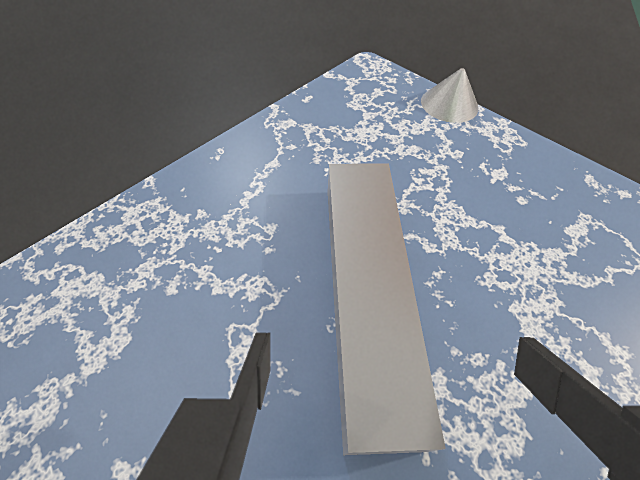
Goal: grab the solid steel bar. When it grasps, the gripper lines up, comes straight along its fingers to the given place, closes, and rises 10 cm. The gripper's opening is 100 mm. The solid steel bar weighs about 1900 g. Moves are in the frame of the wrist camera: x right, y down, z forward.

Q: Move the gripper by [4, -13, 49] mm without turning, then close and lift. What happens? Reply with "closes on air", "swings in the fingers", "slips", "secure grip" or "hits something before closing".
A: slips

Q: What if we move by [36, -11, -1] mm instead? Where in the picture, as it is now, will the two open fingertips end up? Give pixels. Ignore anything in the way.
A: [359, 325] and [606, 330]

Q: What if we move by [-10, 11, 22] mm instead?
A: [256, 359] and [469, 362]

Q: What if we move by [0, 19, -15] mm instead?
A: [264, 416] and [540, 421]

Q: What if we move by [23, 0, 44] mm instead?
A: [324, 324] and [511, 328]

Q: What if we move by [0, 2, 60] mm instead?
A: [285, 320] and [457, 324]

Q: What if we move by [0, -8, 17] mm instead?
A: [275, 321] and [495, 325]

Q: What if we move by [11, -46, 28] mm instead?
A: [302, 238] and [507, 242]

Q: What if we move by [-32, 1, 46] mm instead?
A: [223, 326] and [408, 329]
